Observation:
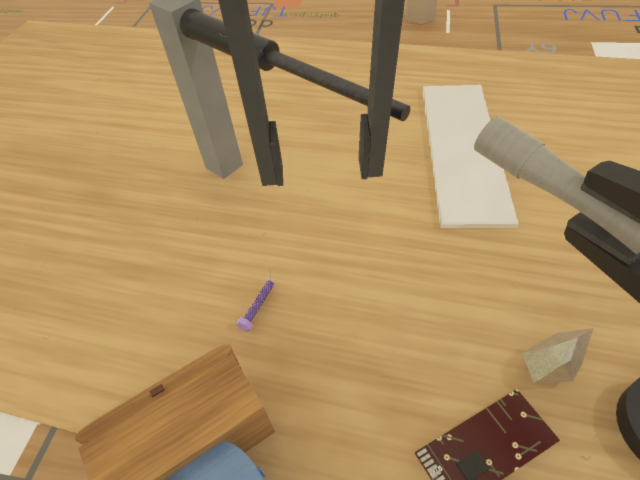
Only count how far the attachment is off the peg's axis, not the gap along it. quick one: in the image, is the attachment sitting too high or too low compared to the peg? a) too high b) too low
a

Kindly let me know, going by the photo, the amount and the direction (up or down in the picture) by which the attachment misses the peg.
Up, 3.7 mm

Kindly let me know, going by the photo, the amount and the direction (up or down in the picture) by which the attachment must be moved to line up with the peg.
Down, 3.7 mm

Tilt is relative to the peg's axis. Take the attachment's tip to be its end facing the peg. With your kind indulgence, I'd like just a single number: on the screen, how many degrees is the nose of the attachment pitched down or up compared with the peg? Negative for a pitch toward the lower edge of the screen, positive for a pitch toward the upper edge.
+9°

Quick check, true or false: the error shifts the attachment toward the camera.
False

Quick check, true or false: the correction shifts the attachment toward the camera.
True

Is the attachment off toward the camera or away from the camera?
away from the camera
